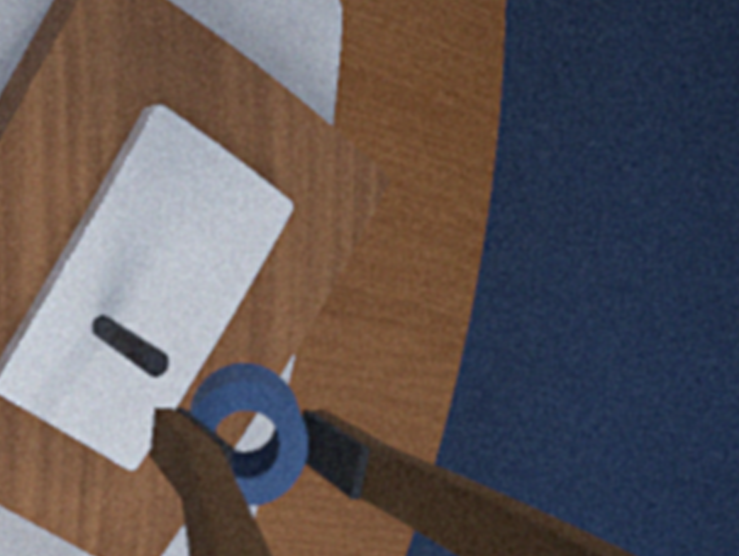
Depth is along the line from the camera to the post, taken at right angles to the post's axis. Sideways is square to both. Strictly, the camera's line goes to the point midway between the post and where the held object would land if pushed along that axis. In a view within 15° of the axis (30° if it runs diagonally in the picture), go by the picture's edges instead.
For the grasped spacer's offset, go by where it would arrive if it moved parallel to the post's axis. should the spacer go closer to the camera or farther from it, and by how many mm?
closer to the camera, 3.8 mm
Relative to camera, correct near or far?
Near
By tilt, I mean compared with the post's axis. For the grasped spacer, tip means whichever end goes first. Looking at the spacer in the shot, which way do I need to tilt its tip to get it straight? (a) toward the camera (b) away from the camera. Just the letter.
a
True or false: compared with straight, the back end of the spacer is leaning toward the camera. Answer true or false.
true
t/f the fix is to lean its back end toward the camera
false
